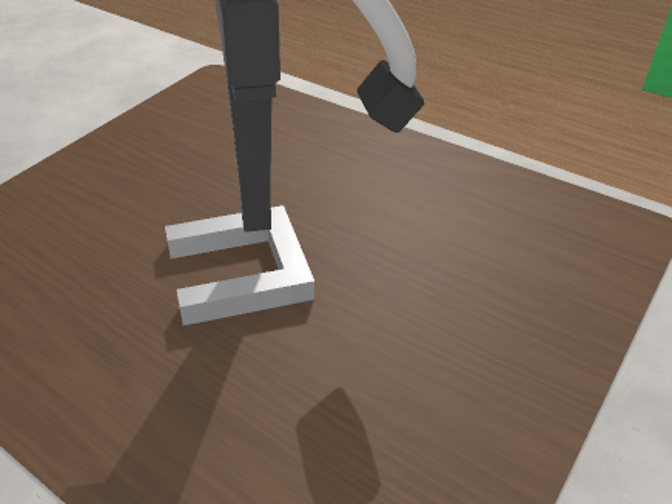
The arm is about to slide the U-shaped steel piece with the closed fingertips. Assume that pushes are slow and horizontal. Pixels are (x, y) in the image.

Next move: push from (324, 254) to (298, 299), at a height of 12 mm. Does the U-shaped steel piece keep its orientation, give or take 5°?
No.
